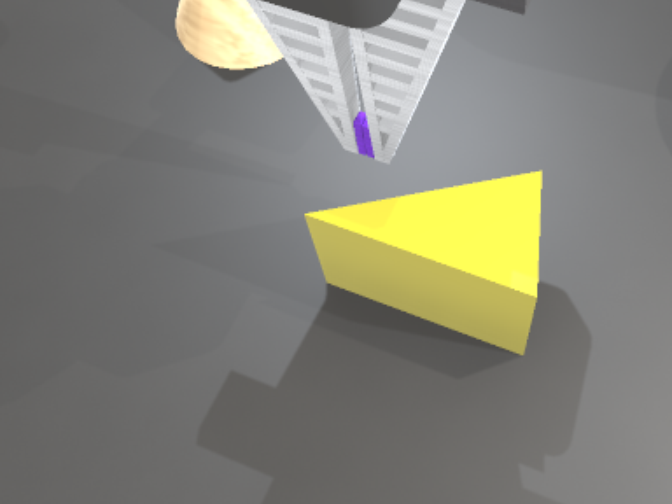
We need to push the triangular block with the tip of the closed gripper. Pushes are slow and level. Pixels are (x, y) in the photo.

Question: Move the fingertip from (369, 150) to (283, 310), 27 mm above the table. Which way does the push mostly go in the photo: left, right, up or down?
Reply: down

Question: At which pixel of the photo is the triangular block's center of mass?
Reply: (459, 261)

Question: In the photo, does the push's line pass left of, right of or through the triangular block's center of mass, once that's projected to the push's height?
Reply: Left of it

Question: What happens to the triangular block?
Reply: It slides, and turns counterclockwise by about 30° (seen from above).
